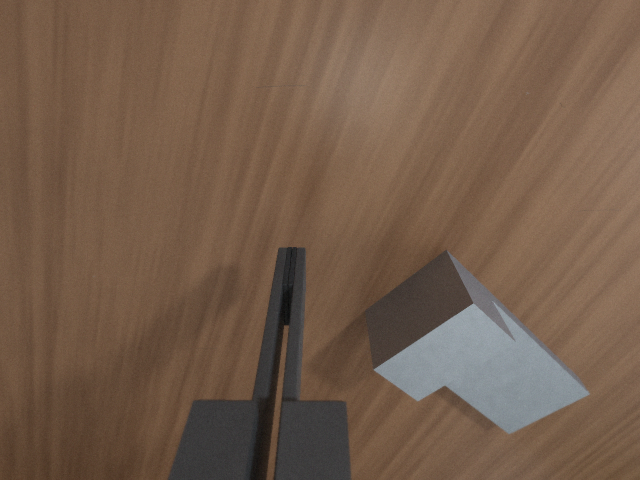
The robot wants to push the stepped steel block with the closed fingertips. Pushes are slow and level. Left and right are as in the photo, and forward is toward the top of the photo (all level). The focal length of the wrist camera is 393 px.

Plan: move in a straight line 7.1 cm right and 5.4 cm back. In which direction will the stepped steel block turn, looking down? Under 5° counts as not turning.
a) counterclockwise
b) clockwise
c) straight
c

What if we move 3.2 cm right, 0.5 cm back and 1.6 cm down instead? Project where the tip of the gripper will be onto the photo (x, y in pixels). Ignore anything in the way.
[371, 254]
